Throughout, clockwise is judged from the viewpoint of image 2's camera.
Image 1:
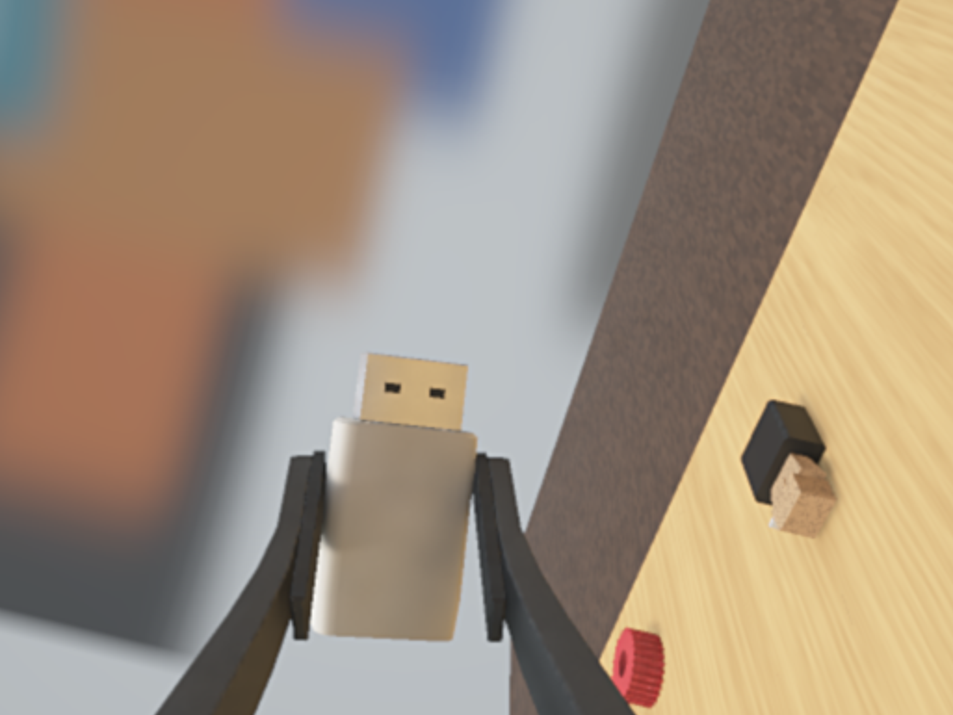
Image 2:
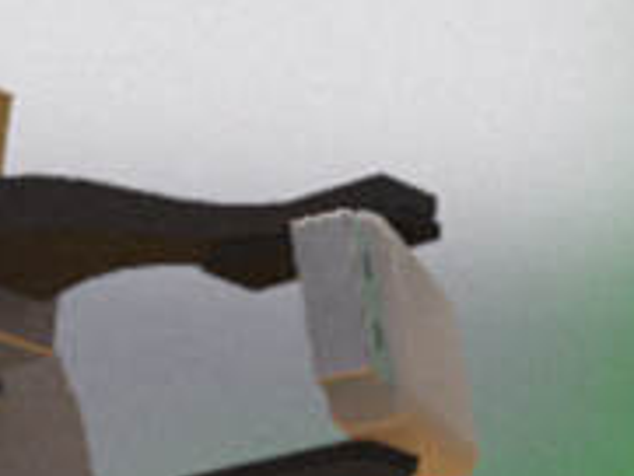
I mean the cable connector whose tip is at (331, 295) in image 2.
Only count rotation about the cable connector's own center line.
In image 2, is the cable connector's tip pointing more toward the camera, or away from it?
Toward
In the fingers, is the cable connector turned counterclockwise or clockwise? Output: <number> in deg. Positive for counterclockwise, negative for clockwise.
13
